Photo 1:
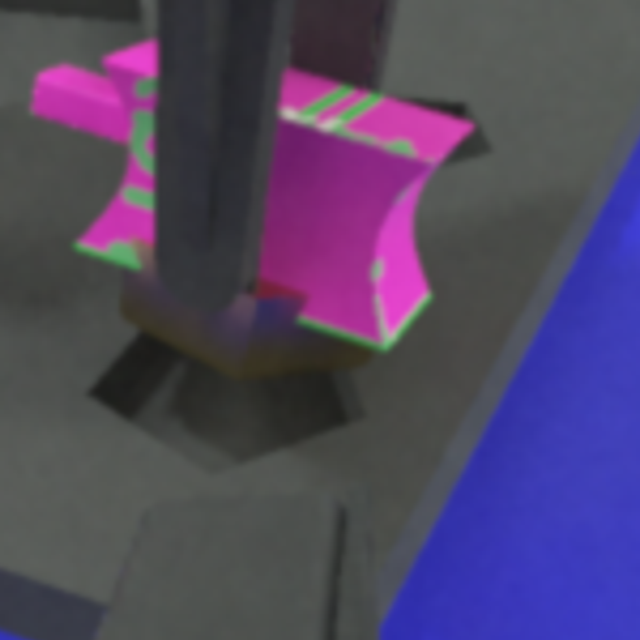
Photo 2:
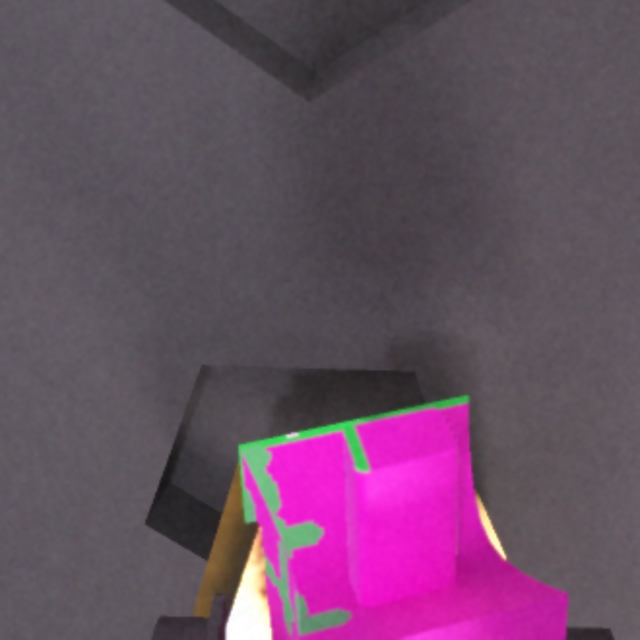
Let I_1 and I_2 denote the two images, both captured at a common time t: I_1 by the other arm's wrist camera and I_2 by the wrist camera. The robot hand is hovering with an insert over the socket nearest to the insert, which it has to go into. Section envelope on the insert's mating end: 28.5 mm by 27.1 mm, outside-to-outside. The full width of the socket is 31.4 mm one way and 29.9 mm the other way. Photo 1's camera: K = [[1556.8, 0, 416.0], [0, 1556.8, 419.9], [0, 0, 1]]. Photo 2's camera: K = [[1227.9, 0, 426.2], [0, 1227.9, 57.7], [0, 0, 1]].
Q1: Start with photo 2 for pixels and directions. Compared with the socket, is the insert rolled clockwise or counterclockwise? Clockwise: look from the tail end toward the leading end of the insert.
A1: Counterclockwise
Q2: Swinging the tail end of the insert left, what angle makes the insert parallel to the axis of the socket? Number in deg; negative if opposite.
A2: +18
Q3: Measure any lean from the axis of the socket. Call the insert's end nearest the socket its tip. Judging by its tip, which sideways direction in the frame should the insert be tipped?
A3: Right
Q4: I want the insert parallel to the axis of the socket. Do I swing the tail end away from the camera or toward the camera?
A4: Toward
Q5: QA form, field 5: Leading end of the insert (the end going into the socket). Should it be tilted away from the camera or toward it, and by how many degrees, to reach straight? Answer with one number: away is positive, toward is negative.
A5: 2°
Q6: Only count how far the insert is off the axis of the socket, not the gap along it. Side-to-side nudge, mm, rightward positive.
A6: -3.6 mm
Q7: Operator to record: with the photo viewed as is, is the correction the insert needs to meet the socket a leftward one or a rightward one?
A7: Leftward
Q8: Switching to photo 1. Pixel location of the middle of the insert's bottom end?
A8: (246, 328)
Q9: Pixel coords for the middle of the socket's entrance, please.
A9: (232, 376)
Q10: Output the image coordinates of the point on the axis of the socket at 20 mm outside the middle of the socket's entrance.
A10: (231, 231)
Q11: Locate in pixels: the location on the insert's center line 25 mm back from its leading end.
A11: (289, 118)
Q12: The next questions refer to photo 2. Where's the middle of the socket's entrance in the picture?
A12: (307, 486)
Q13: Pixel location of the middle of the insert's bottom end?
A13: (342, 521)
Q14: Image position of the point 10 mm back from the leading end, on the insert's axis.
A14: (371, 608)
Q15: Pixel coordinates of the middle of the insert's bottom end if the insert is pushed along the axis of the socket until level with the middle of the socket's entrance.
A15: (345, 488)
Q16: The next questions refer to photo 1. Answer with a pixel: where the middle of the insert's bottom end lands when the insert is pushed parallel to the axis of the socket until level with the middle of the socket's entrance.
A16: (246, 358)
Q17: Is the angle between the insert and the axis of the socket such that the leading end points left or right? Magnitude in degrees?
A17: Left, 11°
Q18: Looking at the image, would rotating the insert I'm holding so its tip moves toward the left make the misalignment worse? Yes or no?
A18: Yes
